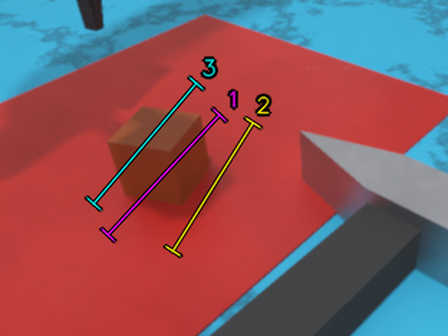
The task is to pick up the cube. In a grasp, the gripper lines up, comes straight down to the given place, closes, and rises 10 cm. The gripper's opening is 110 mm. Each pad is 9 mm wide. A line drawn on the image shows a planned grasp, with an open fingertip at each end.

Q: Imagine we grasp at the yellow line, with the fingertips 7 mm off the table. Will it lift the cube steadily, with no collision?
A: No
